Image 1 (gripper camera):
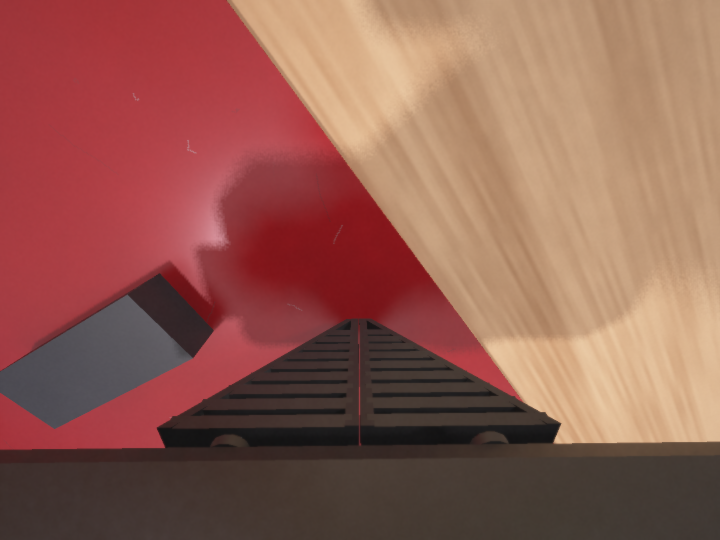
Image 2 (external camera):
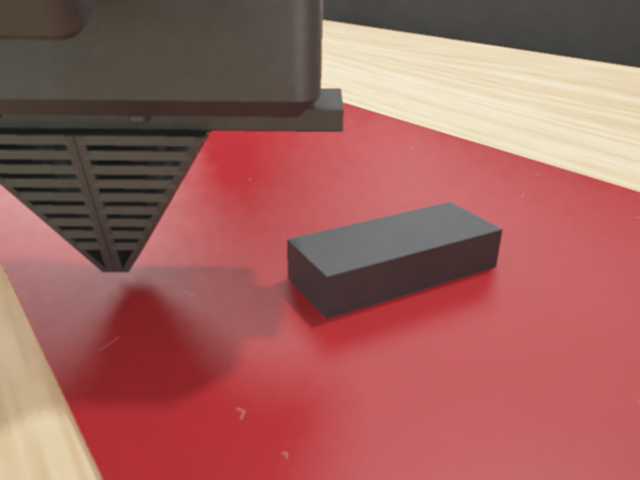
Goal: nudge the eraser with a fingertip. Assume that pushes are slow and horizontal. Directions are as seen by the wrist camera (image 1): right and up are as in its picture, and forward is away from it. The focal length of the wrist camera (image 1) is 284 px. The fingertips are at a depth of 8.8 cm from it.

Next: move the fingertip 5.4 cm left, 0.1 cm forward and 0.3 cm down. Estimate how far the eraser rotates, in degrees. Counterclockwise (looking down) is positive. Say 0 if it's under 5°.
0
